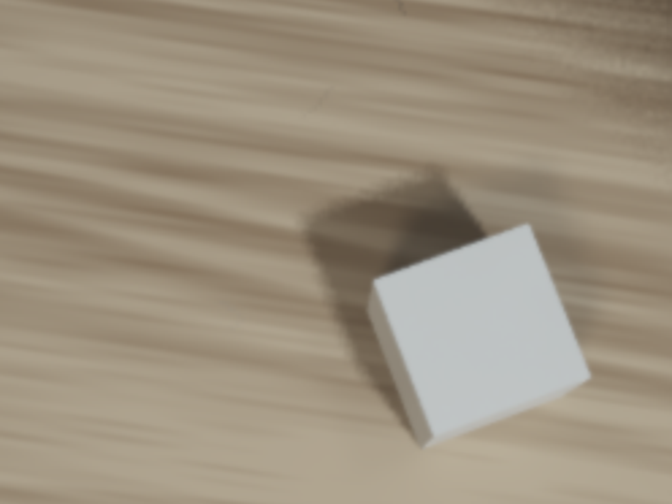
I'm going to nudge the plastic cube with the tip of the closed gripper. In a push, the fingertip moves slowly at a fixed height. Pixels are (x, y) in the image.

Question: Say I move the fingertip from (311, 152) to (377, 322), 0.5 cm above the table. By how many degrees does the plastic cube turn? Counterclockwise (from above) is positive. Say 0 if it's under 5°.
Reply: 44
